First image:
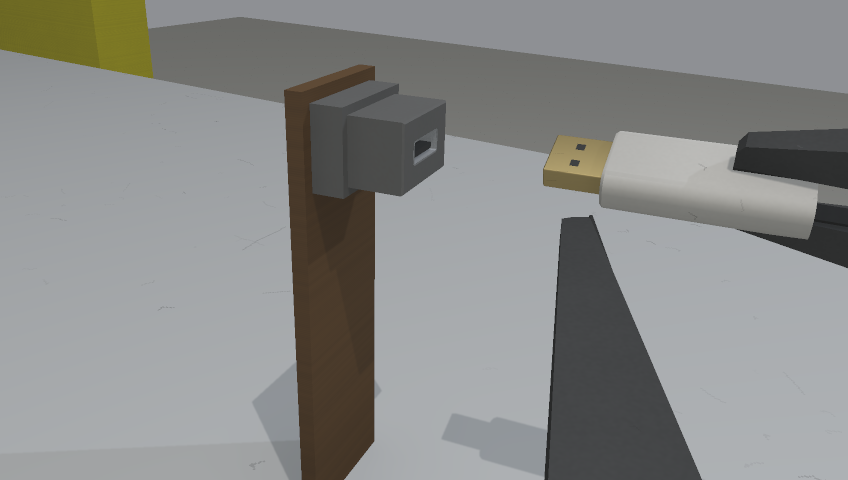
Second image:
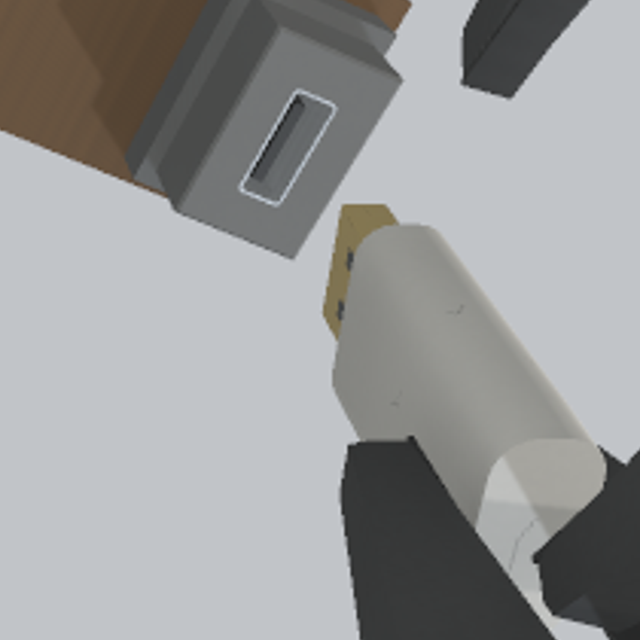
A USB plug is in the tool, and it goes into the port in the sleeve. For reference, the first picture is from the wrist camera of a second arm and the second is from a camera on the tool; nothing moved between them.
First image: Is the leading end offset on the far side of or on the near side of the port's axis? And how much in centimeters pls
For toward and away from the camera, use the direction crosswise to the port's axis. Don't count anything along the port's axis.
Far side, 0.07 cm
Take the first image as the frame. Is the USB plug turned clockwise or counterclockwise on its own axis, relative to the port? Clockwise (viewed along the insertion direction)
Counterclockwise
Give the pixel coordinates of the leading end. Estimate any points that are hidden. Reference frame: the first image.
[550, 159]
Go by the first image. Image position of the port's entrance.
[425, 146]
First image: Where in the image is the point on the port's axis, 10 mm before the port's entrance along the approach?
[468, 152]
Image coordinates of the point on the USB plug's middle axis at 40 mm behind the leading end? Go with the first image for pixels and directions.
[756, 189]
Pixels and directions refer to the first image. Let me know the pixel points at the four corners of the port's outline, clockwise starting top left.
[414, 142], [436, 129], [436, 150], [414, 164]
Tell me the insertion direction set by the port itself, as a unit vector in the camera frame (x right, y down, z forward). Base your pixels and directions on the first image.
[-0.92, -0.18, 0.34]
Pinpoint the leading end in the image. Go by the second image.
[353, 260]
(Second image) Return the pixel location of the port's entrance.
[287, 148]
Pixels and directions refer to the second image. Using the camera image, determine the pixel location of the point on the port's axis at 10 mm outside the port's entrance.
[308, 182]
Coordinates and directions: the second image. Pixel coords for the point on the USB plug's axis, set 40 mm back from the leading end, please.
[485, 474]
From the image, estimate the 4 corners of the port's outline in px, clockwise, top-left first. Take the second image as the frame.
[297, 91], [334, 107], [277, 203], [241, 188]
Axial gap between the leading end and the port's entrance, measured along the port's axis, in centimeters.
2.76 cm
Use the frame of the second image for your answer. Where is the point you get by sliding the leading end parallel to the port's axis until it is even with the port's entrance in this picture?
[289, 158]
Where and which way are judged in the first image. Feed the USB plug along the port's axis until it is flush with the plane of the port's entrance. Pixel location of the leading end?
[427, 141]
